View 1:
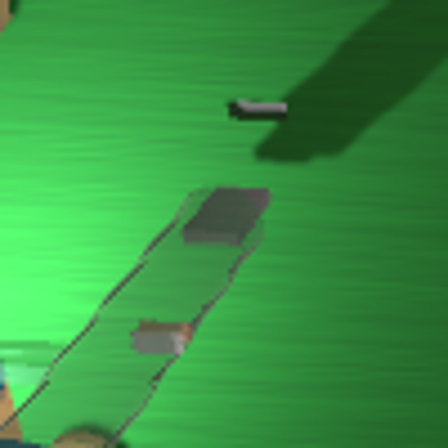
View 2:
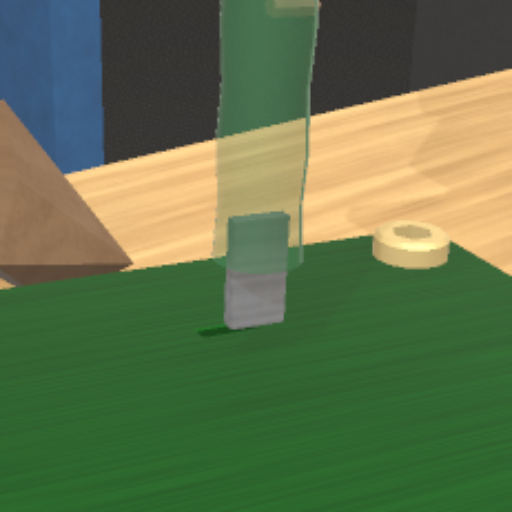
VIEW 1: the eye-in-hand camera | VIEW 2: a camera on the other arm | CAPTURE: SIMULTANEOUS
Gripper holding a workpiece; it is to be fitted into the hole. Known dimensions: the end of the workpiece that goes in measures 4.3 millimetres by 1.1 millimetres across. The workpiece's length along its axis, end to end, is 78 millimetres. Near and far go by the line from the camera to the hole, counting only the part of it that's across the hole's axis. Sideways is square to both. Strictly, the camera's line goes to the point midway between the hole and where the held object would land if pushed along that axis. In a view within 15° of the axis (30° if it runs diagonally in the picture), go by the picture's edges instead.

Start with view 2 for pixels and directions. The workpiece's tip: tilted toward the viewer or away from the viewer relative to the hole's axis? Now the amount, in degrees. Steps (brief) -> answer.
If it were straight, the workpiece would be seen about 67° from end-on
It's seen about 67° from end-on
Its rear end leans 67 - 67 = 0°
So: 0 degrees

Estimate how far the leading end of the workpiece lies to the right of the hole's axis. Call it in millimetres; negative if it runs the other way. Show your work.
Tip at (254, 323), hole at (227, 328)
Gap along the axis ≈ 3.0 mm
Pushed straight in, it lands at (252, 360)
Its miss has a component of 26.1 px to the right
Scale that way ≈ 13.37 px/mm
Offset = 26.1 / 13.37 = 2.0 mm
So: 2.0

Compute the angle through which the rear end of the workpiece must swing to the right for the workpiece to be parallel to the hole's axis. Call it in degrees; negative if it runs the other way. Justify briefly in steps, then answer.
Tip at (254, 323)
10 mm back along its center line: (260, 186)
If it were straight, that would be at (258, 187)
The difference has a component of 2.2 px to the right
At about 14.58 px/mm, that's 2.2 / 14.58 = 0.2 mm
Its rear end leans asin(0.2 / 10) = 1° that way, so its tip points to the left
So: -1

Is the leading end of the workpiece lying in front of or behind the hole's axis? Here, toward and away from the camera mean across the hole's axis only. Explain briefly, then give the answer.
View 2: tip at (254, 323), hole at (227, 328)
View 1: tip at (244, 193), hole at (257, 111)
Let g be the gap along the axis, d the offset away from view 2's camera, and s the offset to the right in view 2
s ≈ 2.0 mm
In view 2 it looks 0.5 mm out along the axis: 0.92 g + 0.4 d = 0.5
In view 1 it looks 5.8 mm out along the axis: 0.53 g - 0.82 d - 0.21 s = 5.8
Solving: g = 3.0 mm, d = -5.6 mm
So: In front
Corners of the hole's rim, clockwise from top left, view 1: (227, 101), (285, 104), (287, 121), (230, 117)
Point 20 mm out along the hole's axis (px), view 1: (160, 224)
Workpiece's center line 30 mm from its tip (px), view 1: (94, 392)
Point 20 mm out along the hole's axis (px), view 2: (233, 59)
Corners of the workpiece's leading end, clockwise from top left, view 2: (223, 324), (276, 316), (283, 321), (231, 330)
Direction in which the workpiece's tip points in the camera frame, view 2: [-0.09, 0.85, 0.52]
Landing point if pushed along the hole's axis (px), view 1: (257, 177)
